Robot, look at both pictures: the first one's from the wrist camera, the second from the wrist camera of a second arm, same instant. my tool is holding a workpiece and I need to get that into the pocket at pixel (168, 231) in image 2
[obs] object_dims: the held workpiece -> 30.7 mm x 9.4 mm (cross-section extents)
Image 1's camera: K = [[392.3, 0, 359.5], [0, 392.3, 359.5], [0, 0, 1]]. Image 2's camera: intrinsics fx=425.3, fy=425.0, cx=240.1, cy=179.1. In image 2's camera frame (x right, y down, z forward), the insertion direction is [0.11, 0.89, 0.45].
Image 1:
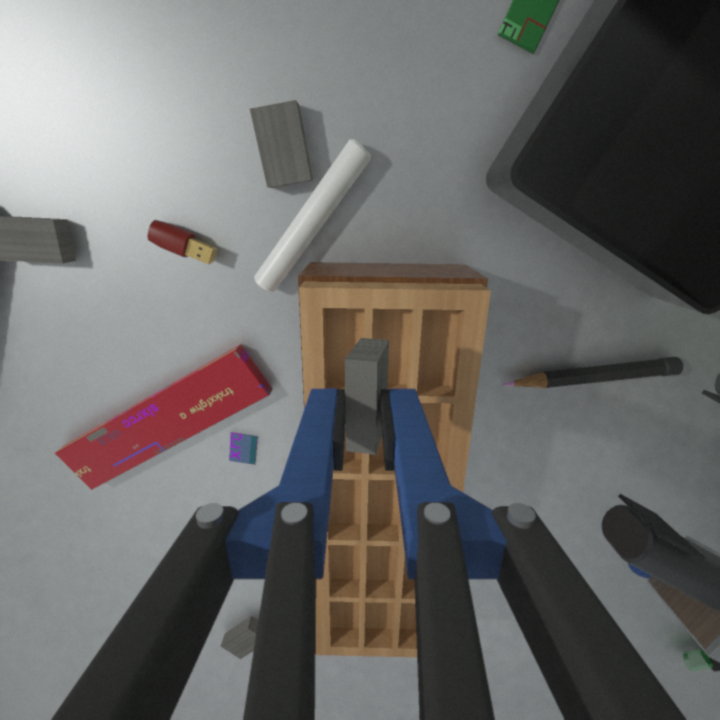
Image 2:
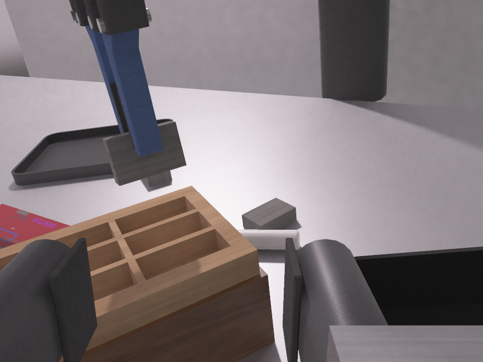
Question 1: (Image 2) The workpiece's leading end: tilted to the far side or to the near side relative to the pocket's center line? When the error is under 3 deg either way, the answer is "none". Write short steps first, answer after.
If it were straight, the workpiece would be seen about 66° from end-on
It's seen about 78° from end-on
Its rear end leans 78 - 66 = 12° to the far side, so its leading end points to the near side
So: near side
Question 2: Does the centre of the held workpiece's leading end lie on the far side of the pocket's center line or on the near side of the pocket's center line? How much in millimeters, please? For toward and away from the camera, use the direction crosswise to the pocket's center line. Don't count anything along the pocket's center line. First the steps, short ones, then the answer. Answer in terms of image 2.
Image 2: leading end at [151, 173], pocket at [168, 231]
Image 1: leading end at [374, 381], pocket at [391, 354]
Let g be the gap along the axis, d the offset away from image 2's camera, and s the offset to the right in image 2
s ≈ -1.4 mm
In image 2 it looks 26.9 mm out along the axis: 0.85 g + 0.53 d = 26.9
In image 1 it looks -7.4 mm across the axis (right is positive): -0.92 d + 0.4 s = -7.4
Solving: g = 27.0 mm, d = 7.4 mm
So: 7.4 mm to the far side
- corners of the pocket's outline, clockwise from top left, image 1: [372, 308], [414, 309], [408, 395], [370, 395]
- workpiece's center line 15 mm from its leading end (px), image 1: [364, 401]
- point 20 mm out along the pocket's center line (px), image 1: [394, 374]
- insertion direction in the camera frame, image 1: [0.01, -0.37, 0.93]
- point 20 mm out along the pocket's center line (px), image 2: [159, 194]
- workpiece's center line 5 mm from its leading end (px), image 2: [148, 163]
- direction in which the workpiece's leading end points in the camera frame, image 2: [0.21, 0.94, 0.26]
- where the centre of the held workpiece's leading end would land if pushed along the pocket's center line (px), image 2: [163, 224]
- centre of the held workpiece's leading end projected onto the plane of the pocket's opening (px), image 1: [372, 353]
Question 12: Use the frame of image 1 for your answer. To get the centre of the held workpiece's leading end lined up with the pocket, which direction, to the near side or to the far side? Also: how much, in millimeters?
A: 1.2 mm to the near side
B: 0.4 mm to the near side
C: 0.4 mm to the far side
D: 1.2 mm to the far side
D
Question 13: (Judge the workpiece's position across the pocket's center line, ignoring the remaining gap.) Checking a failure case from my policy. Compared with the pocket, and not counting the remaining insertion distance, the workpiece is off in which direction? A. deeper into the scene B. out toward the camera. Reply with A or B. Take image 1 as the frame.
B
